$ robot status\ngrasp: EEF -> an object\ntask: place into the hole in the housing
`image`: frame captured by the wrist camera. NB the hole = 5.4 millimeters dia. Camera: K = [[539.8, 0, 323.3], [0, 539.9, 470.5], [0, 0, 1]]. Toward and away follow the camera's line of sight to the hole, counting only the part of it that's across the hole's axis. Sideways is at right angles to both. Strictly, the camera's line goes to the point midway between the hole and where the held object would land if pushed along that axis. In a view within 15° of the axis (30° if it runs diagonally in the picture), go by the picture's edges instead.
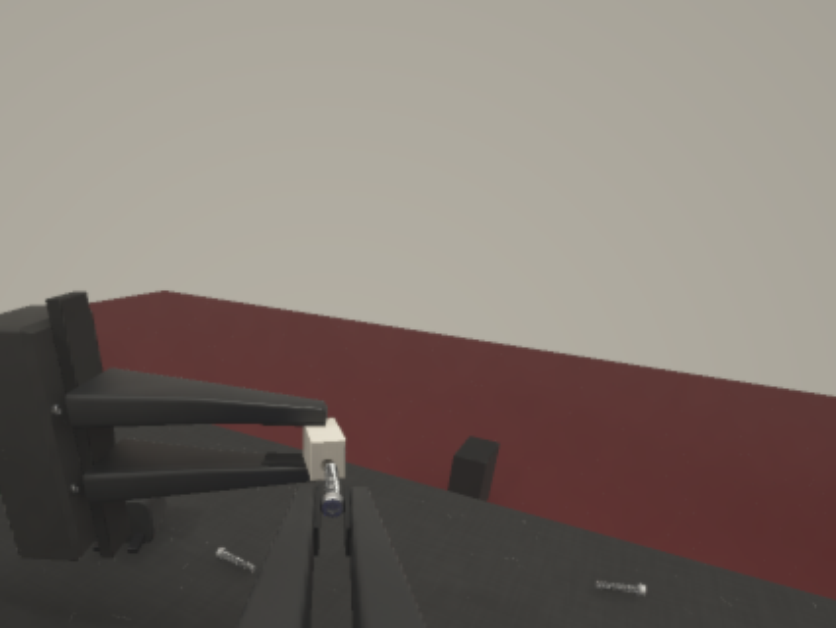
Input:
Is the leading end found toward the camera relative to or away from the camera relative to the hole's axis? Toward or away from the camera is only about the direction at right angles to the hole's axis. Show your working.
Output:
Leading end at x=331, y=468, hole at x=327, y=465
Gap along the axis ≈ 7.6 mm
Pushed straight in, it lands at x=327, y=460
Its miss has a component of 4.7 px toward the camera
Scale that way ≈ 2.33 px/mm
Offset = 4.7 / 2.33 = 2.0 mm
Answer: Toward
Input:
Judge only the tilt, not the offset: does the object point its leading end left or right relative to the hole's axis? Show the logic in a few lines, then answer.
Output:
Leading end at x=331, y=468
20 mm back along its center line: x=332, y=494
If it were straight, that would be at x=342, y=494
The difference has a component of 9.3 px left
At about 2.98 px/mm, that's 9.3 / 2.98 = 3.1 mm
Its rear end leans asin(3.1 / 20) = 9° that way, so its leading end points right
Answer: Right
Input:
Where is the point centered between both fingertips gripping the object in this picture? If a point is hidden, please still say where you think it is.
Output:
x=332, y=497
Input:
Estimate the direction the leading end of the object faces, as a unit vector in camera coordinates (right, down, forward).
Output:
[0.00, -0.44, 0.90]
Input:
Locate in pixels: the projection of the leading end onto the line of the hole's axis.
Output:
x=331, y=473
